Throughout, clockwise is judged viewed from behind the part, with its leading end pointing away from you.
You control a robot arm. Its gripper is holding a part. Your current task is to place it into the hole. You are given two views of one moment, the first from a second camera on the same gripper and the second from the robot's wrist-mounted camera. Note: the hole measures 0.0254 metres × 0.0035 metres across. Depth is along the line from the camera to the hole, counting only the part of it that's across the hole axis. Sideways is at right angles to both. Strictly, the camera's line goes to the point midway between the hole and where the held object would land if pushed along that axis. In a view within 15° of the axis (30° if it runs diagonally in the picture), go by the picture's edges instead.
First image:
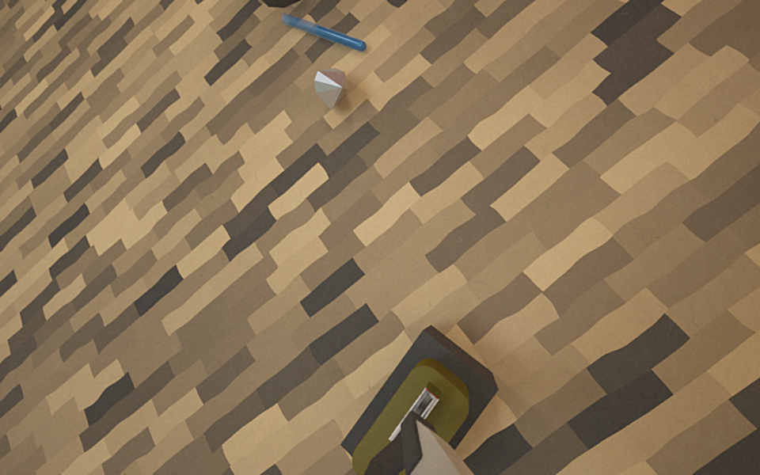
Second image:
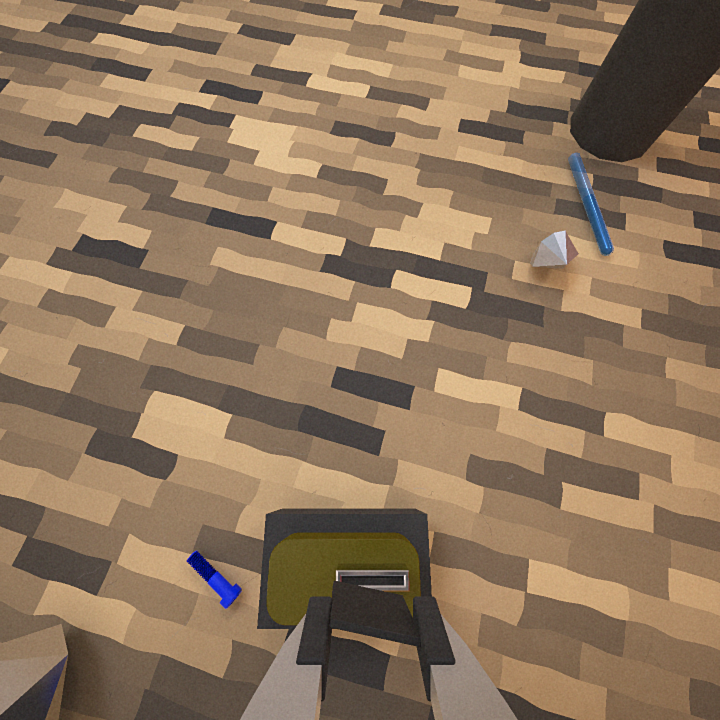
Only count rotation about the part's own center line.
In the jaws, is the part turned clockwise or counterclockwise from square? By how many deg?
11.6 degrees clockwise
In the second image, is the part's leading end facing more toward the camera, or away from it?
away
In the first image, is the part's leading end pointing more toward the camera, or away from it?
away
